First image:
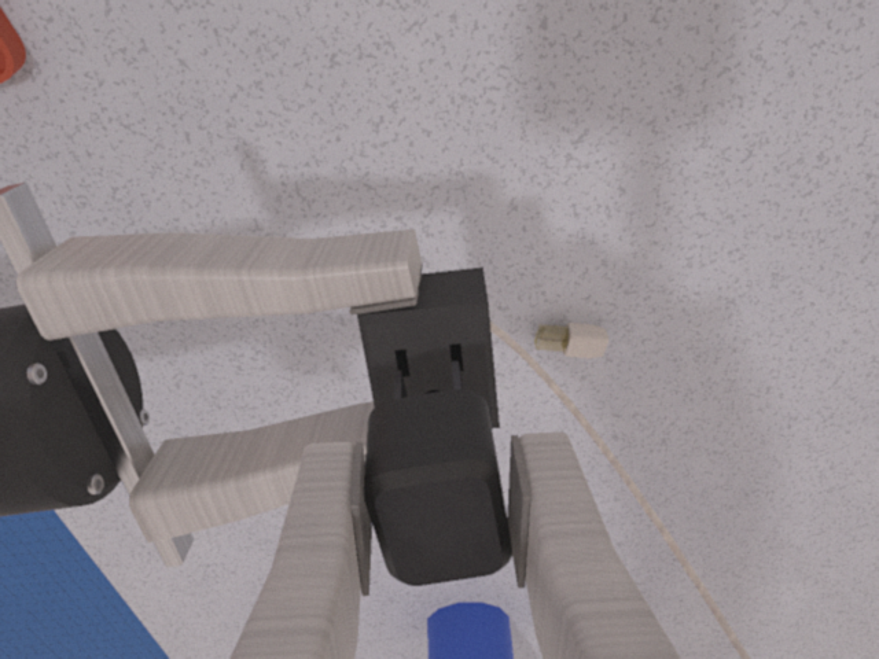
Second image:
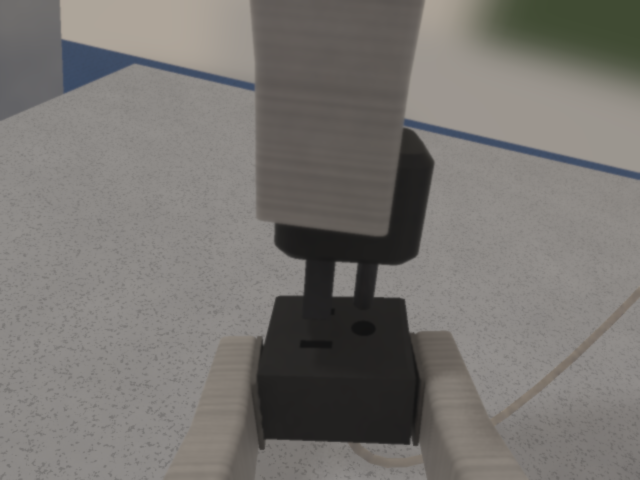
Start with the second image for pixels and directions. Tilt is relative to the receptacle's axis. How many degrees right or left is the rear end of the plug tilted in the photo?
5° right.

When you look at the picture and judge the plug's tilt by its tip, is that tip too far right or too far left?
The tip is too far left.

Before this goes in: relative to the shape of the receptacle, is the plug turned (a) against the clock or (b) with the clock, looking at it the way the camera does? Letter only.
a

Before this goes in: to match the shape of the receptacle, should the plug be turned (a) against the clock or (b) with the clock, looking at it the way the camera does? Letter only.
b

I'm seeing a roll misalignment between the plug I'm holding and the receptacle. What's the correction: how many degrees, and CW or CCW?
4° CW
